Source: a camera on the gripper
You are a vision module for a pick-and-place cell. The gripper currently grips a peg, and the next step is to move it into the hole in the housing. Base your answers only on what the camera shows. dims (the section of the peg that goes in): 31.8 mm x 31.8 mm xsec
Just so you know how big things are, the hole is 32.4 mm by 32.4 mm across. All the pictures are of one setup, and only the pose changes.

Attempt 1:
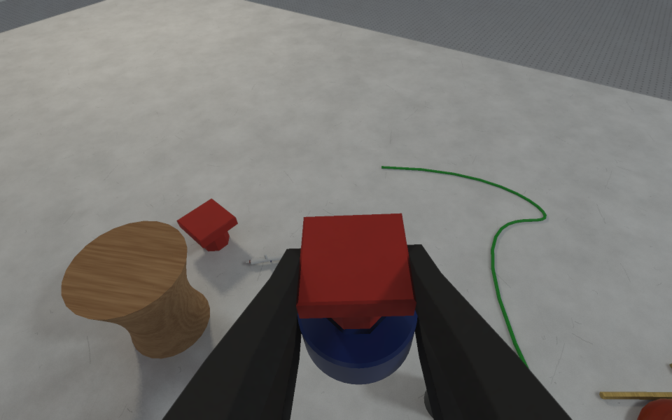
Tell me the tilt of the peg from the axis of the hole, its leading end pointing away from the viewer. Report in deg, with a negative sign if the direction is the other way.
0

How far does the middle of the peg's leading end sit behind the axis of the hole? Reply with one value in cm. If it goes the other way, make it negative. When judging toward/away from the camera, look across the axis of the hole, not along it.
0.0

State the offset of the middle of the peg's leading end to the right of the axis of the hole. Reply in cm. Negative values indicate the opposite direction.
0.0
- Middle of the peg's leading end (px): (355, 300)
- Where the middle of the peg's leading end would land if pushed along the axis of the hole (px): (355, 305)

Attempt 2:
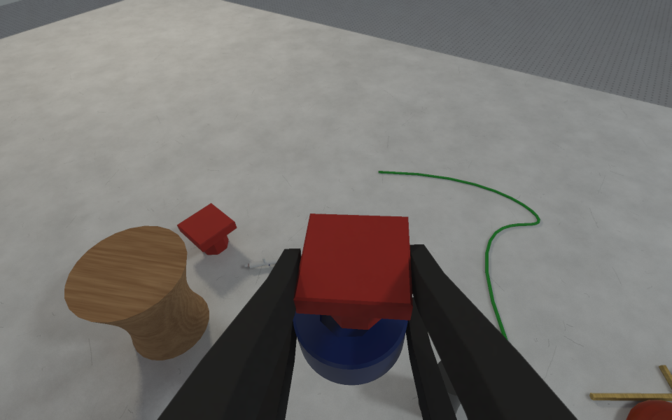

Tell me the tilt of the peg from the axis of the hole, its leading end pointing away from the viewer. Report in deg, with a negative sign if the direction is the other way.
0

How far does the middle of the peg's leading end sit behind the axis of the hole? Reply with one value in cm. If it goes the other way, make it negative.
-0.3

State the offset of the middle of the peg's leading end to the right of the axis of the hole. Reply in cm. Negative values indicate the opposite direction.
0.5
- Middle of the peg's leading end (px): (356, 300)
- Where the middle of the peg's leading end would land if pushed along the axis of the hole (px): (357, 312)

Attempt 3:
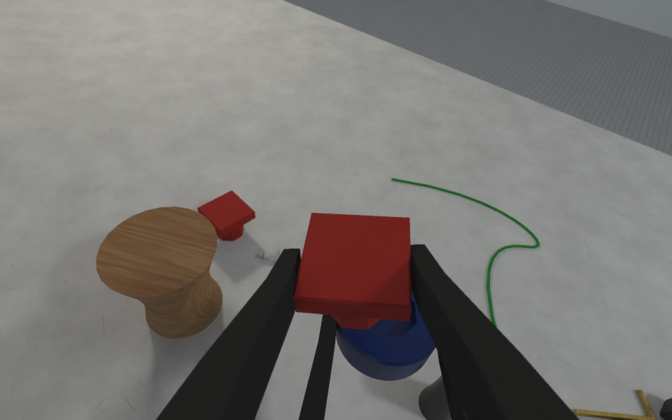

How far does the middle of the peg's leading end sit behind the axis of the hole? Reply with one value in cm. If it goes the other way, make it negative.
-1.6

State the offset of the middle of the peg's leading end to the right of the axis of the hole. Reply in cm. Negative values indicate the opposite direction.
-1.9
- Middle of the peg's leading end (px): (357, 300)
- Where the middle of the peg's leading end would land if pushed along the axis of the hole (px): (352, 324)

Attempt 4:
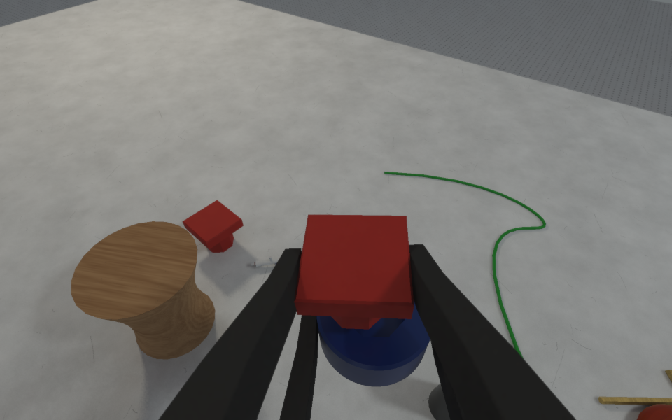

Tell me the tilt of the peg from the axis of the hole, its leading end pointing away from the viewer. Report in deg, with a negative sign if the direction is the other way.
1

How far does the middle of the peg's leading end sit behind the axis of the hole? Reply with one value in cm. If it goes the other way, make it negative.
-0.2

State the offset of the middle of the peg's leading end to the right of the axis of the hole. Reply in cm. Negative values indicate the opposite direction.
-1.0
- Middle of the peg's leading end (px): (356, 300)
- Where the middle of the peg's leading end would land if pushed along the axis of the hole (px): (356, 310)
